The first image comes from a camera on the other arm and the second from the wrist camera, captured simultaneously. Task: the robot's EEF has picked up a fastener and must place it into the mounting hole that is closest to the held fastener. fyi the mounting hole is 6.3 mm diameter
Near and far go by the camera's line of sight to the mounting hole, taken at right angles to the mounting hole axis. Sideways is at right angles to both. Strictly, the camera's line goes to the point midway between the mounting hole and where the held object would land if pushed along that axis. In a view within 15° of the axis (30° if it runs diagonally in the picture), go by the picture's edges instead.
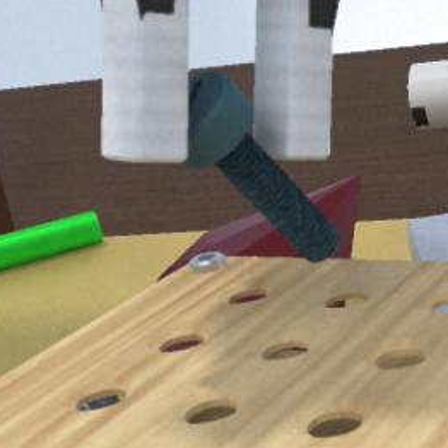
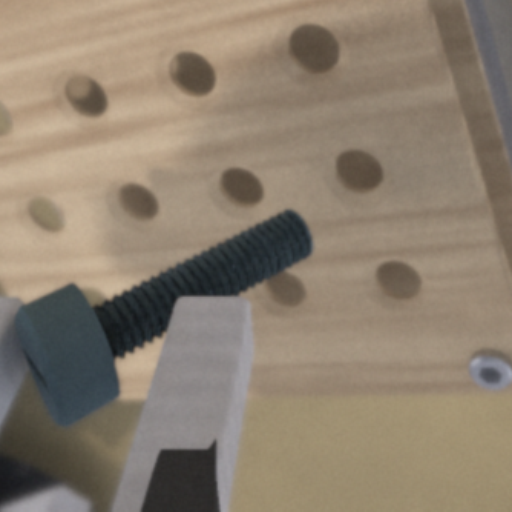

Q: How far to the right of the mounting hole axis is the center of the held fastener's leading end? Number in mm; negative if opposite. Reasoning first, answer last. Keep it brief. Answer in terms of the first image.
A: Leading end at [323, 246], mounting hole at [345, 295]
Gap along the axis ≈ 9.1 mm
Pushed straight in, it lands at [334, 308]
Its miss has a component of 13.4 px left
Scale that way ≈ 7.21 px/mm
Offset = 13.4 / 7.21 = 1.9 mm
Answer: -1.9
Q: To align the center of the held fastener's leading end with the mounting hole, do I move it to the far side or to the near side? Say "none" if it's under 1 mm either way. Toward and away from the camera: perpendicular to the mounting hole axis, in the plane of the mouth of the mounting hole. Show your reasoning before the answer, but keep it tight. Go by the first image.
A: The first image: leading end at [323, 246], mounting hole at [345, 295]
The second image: leading end at [299, 232], mounting hole at [356, 175]
Let g be the gap along the axis, d the offset away from the first image's camera, and s the offset to the right in the first image
s ≈ -1.9 mm
In the first image it looks 7.1 mm out along the axis: 0.94 g + 0.35 d = 7.1
In the second image it looks 8.4 mm out along the axis: 0.61 g - 0.75 d + 0.25 s = 8.4
Solving: g = 9.2 mm, d = -4.4 mm
Answer: far side
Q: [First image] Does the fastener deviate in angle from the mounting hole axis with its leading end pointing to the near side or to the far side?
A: far side
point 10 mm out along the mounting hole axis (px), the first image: [334, 228]
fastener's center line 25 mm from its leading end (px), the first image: [208, 125]
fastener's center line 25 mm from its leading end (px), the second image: [79, 347]
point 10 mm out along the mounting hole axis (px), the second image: [332, 227]
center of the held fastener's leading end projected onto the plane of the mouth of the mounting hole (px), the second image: [323, 186]
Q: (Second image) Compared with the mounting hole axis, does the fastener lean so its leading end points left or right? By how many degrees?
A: right, 32 degrees
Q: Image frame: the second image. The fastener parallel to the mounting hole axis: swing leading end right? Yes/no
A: no
